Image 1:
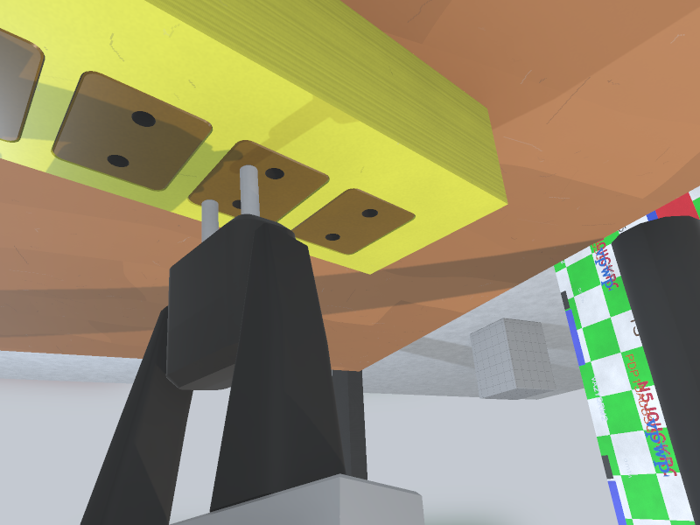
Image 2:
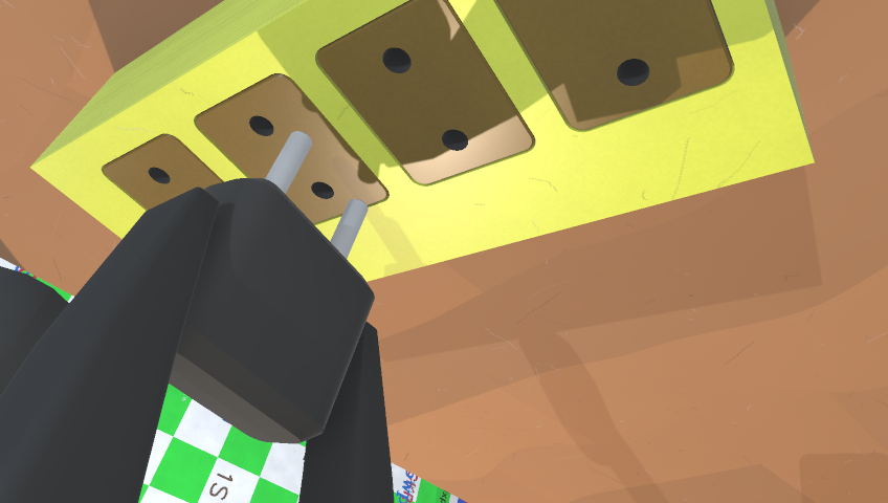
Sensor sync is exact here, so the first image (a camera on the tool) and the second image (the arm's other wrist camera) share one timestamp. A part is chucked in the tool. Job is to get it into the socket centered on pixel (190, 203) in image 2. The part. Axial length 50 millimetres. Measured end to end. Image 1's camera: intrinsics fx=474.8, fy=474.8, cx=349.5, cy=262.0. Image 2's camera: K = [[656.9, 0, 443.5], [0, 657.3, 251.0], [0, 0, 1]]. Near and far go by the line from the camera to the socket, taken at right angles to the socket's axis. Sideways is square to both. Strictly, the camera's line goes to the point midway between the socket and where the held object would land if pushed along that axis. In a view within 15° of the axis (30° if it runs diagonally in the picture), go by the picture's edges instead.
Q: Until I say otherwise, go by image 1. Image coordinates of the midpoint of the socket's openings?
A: (350, 225)
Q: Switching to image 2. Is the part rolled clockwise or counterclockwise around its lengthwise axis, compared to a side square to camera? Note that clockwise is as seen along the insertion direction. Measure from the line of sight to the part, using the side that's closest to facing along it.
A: Clockwise
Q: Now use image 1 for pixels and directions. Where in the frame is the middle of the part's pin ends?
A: (228, 186)
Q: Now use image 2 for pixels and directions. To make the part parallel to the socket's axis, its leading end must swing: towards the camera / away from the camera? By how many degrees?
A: Away, 5°
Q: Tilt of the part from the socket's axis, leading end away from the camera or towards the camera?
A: Towards
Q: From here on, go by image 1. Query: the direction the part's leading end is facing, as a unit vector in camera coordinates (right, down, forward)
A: [-0.12, -0.91, 0.40]
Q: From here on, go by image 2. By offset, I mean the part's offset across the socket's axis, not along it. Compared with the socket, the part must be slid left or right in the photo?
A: Left
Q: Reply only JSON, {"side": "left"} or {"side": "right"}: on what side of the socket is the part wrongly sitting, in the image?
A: {"side": "right"}
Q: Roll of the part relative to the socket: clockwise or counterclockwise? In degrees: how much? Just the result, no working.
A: Clockwise, 4°
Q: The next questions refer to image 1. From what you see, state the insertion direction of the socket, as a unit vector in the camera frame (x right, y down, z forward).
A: [-0.04, -0.90, 0.43]
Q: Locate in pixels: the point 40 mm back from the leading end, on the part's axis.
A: (231, 334)
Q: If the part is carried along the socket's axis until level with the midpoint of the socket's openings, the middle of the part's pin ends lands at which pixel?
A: (229, 171)
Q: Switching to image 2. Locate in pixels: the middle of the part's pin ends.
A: (332, 172)
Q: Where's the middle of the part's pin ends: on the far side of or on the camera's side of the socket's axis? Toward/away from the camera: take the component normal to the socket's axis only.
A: Camera's side
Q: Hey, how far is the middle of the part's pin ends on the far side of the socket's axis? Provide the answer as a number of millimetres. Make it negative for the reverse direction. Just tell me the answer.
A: -38.9
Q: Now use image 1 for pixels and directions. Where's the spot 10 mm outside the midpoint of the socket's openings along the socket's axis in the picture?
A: (351, 253)
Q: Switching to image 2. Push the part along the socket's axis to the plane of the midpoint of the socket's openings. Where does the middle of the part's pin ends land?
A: (339, 156)
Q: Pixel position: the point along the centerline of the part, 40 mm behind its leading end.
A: (244, 346)
